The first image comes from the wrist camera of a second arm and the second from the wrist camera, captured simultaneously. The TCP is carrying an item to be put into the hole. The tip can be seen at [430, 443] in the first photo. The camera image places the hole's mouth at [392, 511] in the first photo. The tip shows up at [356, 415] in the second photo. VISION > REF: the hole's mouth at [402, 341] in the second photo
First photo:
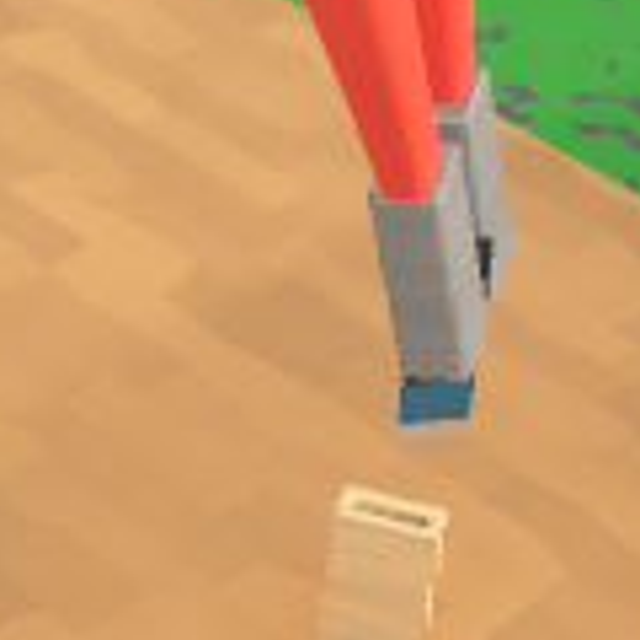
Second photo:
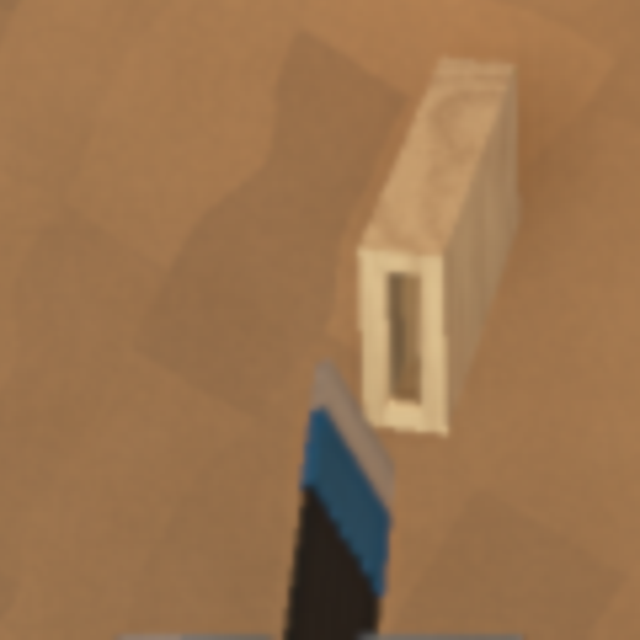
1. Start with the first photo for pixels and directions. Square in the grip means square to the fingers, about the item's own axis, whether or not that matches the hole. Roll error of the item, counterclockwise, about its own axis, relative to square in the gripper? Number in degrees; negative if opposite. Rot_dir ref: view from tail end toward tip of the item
+26.4
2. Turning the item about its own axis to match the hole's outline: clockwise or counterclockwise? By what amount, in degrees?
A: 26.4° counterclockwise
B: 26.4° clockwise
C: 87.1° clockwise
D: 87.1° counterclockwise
B
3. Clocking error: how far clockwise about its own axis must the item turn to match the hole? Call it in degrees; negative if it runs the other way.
+26.4
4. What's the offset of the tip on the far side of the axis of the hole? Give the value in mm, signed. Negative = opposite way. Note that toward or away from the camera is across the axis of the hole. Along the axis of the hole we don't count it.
-0.4
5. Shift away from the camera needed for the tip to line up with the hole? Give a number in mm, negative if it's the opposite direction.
+0.4
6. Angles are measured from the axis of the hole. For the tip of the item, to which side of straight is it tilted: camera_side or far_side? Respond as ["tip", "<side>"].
["tip", "far_side"]
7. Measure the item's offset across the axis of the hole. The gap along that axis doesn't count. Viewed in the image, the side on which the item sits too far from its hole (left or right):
Right
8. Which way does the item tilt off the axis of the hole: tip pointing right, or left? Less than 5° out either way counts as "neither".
neither
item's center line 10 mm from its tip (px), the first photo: [438, 380]
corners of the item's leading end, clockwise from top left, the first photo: [394, 443], [463, 436], [465, 442], [396, 449]
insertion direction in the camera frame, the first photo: [-0.06, 0.80, 0.60]
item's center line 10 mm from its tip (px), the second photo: [342, 543]
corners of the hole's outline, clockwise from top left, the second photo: [385, 275], [416, 278], [420, 407], [389, 404]
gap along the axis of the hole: 10.6 mm
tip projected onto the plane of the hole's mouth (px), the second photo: [402, 299]
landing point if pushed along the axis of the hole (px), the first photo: [417, 518]
